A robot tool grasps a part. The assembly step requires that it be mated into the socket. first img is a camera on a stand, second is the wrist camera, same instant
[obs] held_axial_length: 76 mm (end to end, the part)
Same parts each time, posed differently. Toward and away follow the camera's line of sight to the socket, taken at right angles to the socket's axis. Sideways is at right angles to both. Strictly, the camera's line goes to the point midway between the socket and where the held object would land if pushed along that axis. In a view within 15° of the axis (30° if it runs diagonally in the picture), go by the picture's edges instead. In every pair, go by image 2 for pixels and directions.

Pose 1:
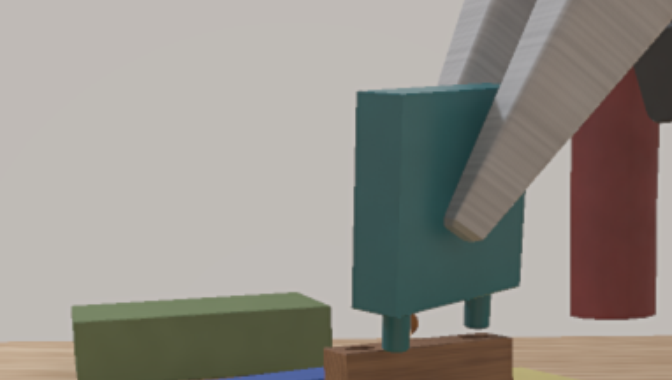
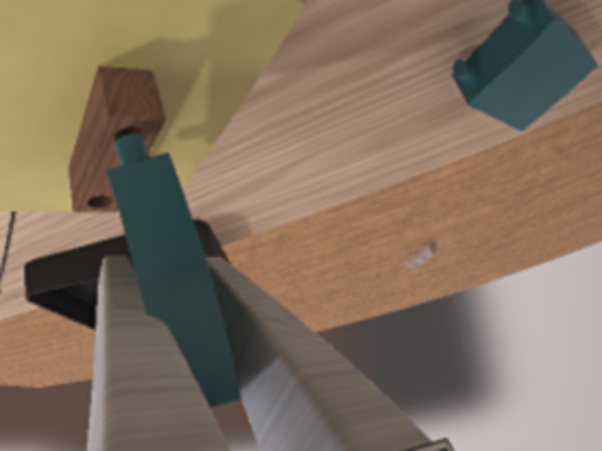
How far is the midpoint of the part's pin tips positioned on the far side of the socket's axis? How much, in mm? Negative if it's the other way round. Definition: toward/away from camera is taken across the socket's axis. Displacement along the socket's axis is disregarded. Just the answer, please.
-1

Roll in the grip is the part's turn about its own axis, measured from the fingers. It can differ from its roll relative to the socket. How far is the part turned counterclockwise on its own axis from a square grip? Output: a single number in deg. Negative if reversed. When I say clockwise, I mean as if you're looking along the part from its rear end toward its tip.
23.3

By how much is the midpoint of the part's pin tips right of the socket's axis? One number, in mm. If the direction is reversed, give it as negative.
7

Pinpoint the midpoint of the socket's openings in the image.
x=113, y=172

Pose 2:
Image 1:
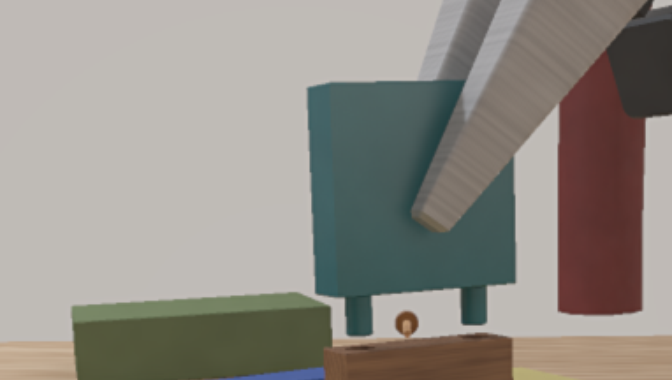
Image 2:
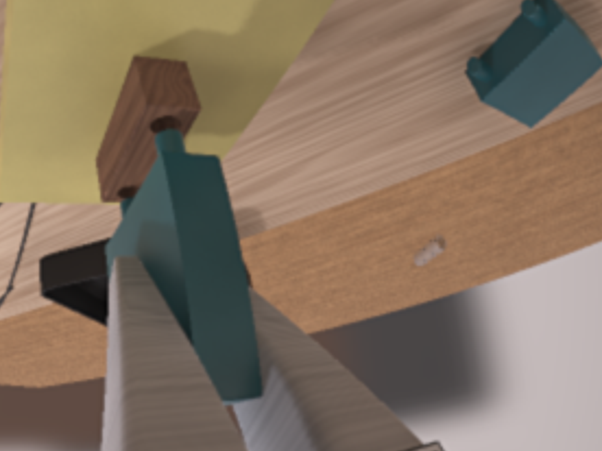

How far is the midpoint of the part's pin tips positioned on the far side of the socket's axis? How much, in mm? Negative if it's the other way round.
0

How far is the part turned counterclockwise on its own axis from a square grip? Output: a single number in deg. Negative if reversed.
0.0

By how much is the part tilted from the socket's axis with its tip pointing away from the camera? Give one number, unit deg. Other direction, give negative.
0.0

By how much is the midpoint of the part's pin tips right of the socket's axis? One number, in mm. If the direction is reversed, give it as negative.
0

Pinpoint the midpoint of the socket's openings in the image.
x=145, y=162

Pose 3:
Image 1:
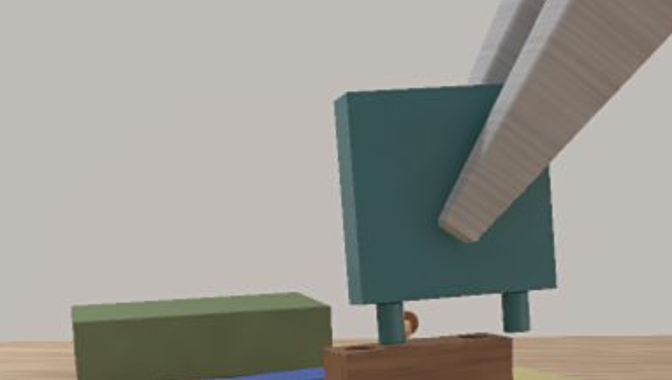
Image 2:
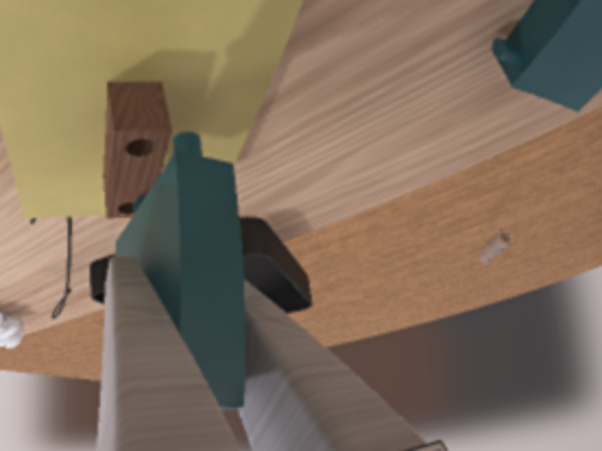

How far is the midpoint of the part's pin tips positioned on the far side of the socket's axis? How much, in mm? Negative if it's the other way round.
-6

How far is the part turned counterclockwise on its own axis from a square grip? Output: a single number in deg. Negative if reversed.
0.1

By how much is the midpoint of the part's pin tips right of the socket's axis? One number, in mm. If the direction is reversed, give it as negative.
10

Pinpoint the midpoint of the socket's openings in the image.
x=134, y=181
